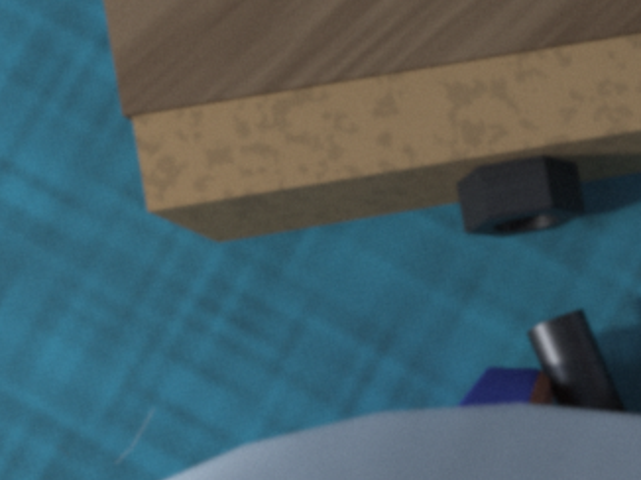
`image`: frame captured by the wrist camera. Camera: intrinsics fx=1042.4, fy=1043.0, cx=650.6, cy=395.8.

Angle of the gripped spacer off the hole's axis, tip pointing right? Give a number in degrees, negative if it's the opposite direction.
-13

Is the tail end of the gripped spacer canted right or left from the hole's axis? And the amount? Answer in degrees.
right, 13°

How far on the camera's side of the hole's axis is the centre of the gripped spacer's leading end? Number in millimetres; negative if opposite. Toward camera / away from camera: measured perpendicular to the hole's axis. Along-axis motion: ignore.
-0.2

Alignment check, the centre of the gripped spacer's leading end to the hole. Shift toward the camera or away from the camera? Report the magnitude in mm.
toward, 0.2 mm

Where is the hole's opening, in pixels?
(525, 223)

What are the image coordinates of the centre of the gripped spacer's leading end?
(554, 321)

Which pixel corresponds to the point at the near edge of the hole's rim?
(524, 217)

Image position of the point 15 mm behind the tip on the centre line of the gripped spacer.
(588, 400)

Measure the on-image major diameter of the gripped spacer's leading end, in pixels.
61 px

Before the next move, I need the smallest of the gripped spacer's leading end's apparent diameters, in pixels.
6 px

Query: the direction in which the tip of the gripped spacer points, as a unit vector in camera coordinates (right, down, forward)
[-0.39, -0.92, 0.00]

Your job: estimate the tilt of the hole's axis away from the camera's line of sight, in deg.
79°

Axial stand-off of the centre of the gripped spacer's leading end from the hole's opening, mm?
17.5 mm

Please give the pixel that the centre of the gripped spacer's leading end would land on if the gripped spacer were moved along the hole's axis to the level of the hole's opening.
(537, 222)

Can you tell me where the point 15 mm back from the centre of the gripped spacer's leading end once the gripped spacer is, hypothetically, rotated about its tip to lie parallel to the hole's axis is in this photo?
(569, 406)

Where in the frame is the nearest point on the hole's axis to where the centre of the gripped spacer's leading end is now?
(542, 323)

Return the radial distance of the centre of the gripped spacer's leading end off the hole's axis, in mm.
2.1 mm
